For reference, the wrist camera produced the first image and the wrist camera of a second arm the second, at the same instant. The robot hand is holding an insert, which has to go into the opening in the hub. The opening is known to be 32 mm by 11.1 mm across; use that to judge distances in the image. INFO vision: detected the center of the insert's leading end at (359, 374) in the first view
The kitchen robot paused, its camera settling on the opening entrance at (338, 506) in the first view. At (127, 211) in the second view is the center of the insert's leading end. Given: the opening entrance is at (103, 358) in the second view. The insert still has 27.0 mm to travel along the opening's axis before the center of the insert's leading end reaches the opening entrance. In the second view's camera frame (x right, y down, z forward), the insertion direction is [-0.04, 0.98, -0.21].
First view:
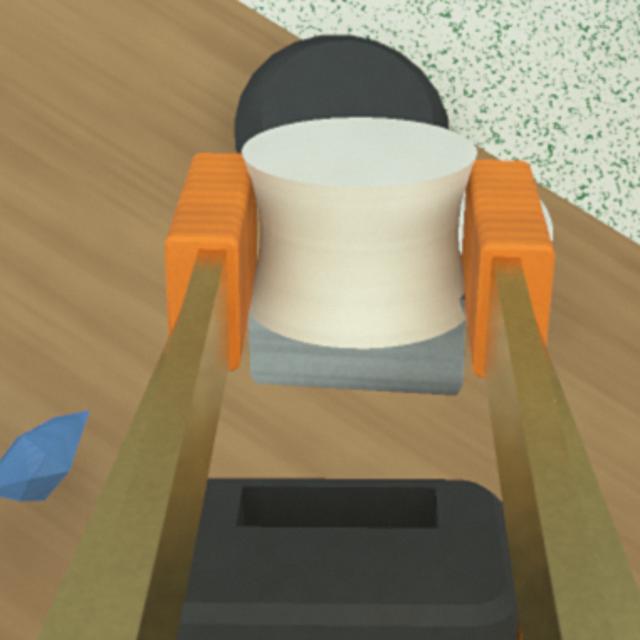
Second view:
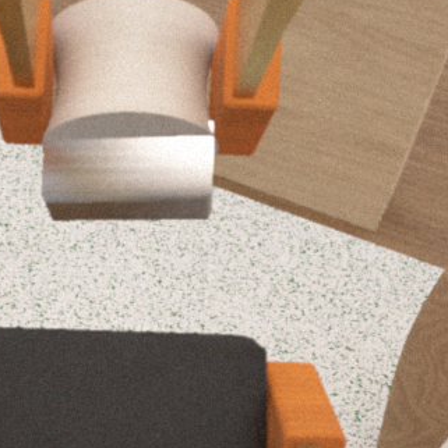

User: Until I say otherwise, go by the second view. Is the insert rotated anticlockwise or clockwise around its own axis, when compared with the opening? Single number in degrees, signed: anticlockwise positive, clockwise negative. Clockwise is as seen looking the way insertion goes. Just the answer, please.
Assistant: -6

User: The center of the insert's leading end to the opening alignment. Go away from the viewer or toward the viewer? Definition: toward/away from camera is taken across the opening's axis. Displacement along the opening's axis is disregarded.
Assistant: Away

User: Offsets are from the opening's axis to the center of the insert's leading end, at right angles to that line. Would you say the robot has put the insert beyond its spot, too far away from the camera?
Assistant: No

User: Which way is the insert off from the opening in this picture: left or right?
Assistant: right

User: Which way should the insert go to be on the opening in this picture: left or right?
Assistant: left

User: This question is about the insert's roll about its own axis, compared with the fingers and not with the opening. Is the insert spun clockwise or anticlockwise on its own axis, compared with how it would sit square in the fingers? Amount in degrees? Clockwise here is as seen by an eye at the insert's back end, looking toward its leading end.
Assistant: 6° clockwise

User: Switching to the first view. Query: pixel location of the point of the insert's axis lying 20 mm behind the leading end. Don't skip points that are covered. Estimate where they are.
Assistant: (359, 250)

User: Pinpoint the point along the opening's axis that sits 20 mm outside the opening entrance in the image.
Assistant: (337, 397)

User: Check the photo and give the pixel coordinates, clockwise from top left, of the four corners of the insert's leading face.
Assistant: (268, 353), (459, 364), (456, 395), (256, 383)

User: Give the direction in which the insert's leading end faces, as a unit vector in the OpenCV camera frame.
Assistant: [0.00, 0.96, 0.29]

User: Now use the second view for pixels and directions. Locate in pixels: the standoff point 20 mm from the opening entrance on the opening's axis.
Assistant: (106, 255)

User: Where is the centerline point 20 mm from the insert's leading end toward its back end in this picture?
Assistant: (130, 112)

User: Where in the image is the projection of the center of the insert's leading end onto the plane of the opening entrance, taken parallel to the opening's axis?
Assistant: (123, 352)

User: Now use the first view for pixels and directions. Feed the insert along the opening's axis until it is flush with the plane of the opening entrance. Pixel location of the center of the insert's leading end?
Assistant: (360, 527)
